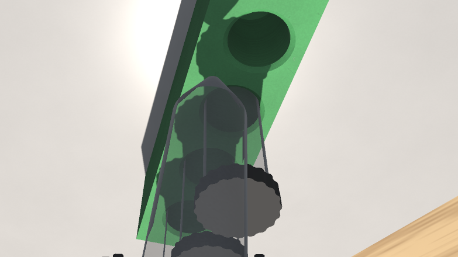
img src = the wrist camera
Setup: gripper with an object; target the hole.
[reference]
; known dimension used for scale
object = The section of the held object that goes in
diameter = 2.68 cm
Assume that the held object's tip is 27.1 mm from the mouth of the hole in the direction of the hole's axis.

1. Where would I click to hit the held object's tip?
(212, 83)

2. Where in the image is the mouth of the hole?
(259, 42)

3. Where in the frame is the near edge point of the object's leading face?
(212, 75)

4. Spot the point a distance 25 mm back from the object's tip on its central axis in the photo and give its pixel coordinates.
(209, 119)

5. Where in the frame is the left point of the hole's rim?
(227, 45)

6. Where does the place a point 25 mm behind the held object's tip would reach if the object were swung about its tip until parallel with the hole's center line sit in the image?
(213, 121)

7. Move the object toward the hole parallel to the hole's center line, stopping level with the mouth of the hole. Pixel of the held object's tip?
(212, 49)

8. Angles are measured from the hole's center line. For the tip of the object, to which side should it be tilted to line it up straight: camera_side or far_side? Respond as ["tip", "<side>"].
["tip", "camera_side"]

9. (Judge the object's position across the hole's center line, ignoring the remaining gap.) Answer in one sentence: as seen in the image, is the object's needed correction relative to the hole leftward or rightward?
Its needed correction is rightward.

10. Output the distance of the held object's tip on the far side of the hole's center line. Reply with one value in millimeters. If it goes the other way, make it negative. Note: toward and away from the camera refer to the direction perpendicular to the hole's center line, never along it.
1

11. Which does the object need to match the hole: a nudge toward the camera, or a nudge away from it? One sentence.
It needs a nudge toward the camera.
